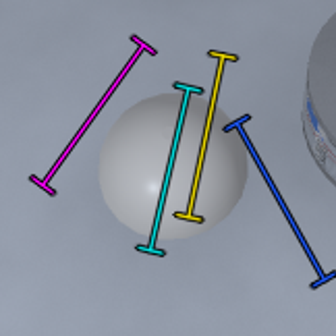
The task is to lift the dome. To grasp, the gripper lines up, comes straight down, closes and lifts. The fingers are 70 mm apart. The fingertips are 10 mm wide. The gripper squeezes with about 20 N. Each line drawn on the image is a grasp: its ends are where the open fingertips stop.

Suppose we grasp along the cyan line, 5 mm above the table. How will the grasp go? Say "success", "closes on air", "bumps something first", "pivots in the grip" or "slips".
success
